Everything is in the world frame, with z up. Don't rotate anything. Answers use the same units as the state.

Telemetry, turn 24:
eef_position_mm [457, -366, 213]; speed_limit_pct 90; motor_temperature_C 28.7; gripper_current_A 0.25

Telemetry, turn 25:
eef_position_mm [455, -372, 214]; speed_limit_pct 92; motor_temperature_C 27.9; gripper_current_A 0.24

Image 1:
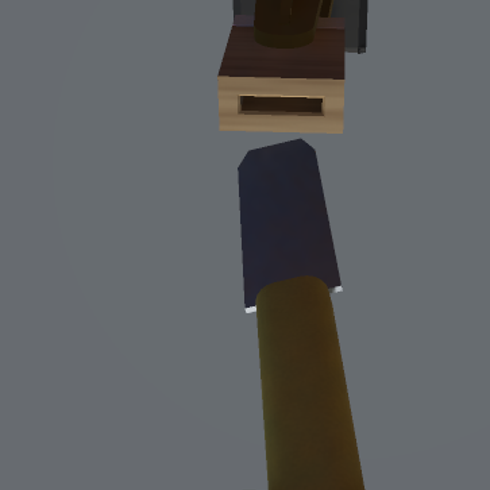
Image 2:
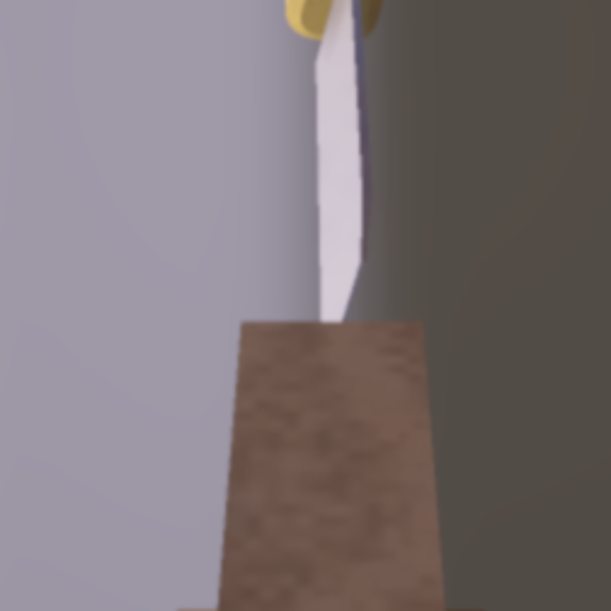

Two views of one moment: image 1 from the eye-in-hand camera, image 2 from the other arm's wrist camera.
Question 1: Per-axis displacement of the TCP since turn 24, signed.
[-2, -6, 1]
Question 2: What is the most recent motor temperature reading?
27.9 C
